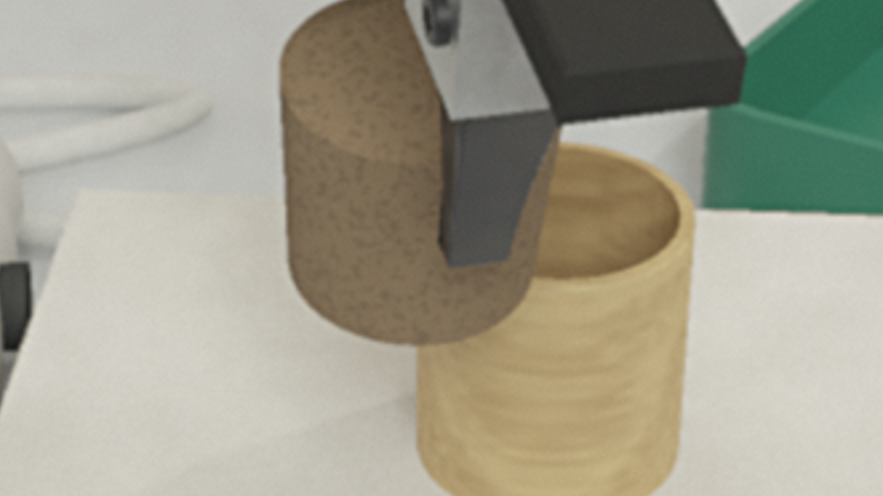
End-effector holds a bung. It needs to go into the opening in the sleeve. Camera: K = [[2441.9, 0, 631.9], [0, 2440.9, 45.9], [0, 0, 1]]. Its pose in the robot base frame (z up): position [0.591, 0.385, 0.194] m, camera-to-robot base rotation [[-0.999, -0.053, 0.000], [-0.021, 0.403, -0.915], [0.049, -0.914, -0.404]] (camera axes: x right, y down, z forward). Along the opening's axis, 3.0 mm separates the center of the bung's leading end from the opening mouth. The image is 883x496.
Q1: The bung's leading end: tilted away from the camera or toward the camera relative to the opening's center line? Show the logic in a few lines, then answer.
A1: If it were straight, the bung would be seen about 57° from end-on
It's seen about 47° from end-on
Its back end leans 57 - 47 = 10° toward the camera, so its leading end points away from the camera
So: Away
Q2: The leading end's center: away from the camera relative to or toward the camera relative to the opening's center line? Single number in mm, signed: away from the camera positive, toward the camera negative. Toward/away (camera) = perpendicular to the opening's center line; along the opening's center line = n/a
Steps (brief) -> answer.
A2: Leading end at (411, 259), opening at (557, 210)
Gap along the axis ≈ 3.0 mm
Pushed straight in, it lands at (411, 281)
Its miss has a component of 74.1 px toward the camera
Scale that way ≈ 4.67 px/mm
Offset = 74.1 / 4.67 = 15.9 mm
So: -15.9
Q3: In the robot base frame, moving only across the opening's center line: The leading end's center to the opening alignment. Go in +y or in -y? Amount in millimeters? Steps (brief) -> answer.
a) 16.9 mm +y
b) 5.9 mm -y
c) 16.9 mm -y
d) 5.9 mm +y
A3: Move right ≈ 16.9 mm, along [-1.00, -0.06, 0.00]
Move away from the camera ≈ 15.9 mm, along [0.06, -1.00, 0.08]
y: 16.9 × -0.06 + 15.9 × -1.0 = -16.9 mm
So: c
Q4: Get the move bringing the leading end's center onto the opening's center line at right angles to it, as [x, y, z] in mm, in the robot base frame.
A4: [-15.8, -16.9, 1.2]
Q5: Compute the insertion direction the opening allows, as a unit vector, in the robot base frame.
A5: [0.00, -0.08, -1.00]
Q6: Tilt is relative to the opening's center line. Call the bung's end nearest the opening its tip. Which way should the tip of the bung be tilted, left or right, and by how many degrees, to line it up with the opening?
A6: Right, 3 degrees
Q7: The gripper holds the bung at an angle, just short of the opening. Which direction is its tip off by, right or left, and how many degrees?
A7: Left, 3 degrees
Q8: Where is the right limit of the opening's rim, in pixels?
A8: (681, 213)
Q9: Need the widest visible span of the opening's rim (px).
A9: 247 px
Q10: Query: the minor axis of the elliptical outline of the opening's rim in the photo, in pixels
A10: 132 px
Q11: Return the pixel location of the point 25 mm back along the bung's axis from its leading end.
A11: (424, 87)
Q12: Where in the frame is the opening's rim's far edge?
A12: (556, 147)
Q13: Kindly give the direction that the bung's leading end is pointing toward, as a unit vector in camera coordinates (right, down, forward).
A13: [-0.11, 0.79, 0.60]
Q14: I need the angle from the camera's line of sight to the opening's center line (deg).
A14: 58 degrees
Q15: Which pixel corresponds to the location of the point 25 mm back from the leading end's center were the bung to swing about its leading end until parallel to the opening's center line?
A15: (412, 65)
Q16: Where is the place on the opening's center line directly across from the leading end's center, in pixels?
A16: (558, 188)
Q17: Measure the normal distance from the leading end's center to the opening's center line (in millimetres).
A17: 23.1 mm
